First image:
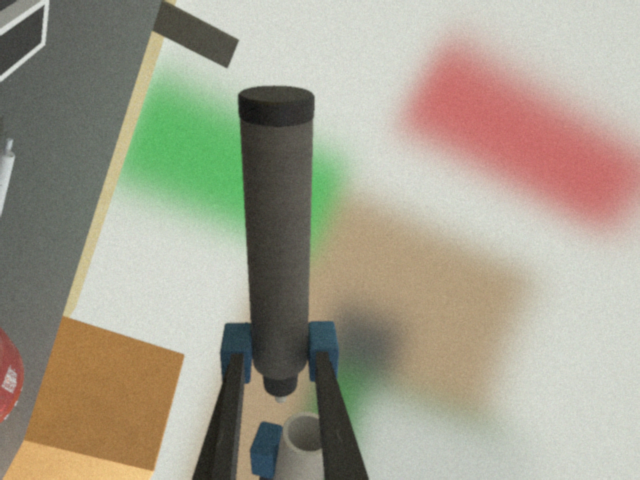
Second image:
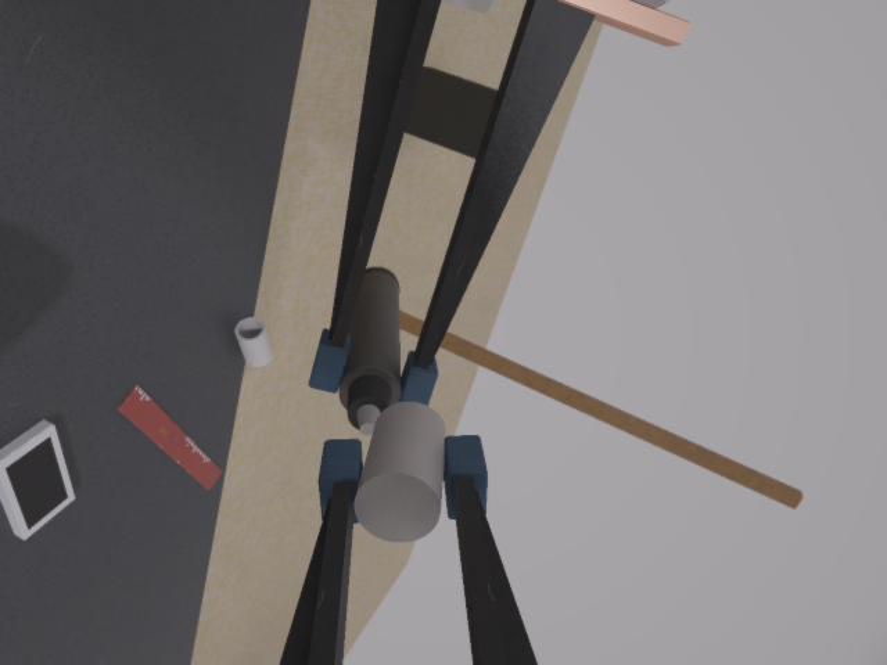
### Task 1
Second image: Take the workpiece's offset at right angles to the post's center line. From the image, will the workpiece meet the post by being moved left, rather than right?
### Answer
Yes

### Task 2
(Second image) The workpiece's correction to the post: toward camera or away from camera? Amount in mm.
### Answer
Away from camera, 5 mm.

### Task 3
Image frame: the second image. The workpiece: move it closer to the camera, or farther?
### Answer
Farther

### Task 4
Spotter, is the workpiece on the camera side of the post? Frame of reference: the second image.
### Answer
Yes

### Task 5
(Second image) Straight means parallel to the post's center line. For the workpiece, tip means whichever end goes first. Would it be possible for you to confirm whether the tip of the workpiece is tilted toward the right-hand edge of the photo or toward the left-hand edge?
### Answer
It is tilted toward the right-hand edge.
